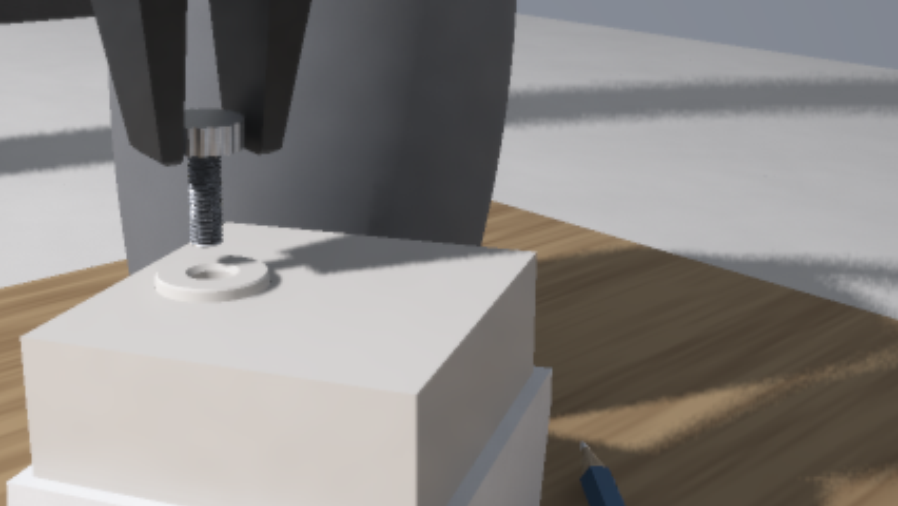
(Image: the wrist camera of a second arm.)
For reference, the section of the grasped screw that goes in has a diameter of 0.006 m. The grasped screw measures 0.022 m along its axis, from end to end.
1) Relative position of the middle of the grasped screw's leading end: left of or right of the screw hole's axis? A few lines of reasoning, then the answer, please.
Tip at [206, 242], screw hole at [212, 271]
Gap along the axis ≈ 4.1 mm
Pushed straight in, it lands at [207, 264]
Its miss has a component of 4.7 px left
Scale that way ≈ 5.71 px/mm
Offset = 4.7 / 5.71 = 0.8 mm
So: Left

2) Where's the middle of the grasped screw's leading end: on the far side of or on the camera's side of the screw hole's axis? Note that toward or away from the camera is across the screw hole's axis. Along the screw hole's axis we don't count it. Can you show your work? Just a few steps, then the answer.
Tip at [206, 242], screw hole at [212, 271]
Gap along the axis ≈ 4.1 mm
Pushed straight in, it lands at [207, 264]
Its miss has a component of 7.1 px away from the camera
Scale that way ≈ 1.71 px/mm
Offset = 7.1 / 1.71 = 4.2 mm
So: Far side

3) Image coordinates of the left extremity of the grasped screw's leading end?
[189, 242]

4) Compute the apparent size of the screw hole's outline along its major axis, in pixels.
42

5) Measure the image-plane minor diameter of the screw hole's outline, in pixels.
13

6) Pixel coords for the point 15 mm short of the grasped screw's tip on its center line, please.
[204, 160]

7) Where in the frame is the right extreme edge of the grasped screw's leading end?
[222, 241]

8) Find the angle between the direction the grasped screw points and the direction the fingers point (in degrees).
4

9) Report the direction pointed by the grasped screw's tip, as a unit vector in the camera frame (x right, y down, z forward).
[-0.01, 0.94, 0.33]

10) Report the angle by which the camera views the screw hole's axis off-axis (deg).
72

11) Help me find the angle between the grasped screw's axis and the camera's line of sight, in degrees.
70

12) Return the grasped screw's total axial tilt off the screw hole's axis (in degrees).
4
